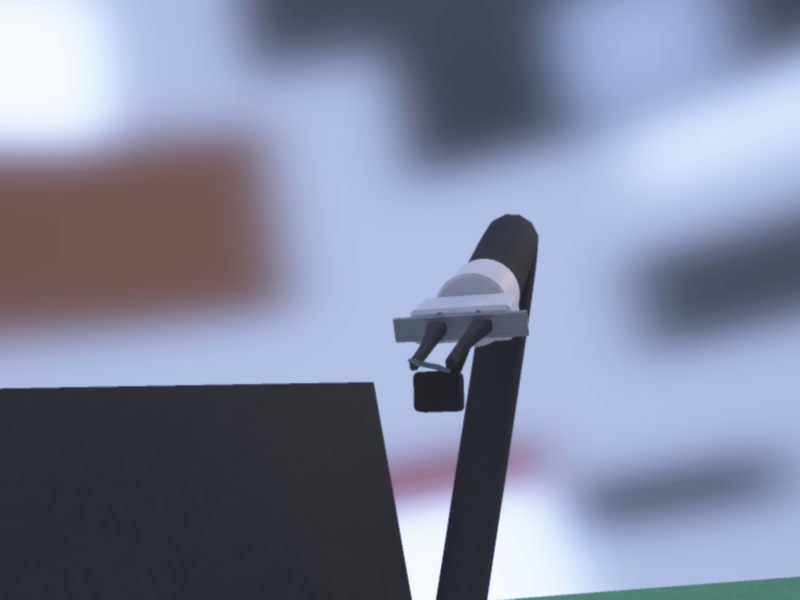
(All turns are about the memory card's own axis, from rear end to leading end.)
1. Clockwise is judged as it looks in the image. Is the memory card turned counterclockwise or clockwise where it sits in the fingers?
clockwise
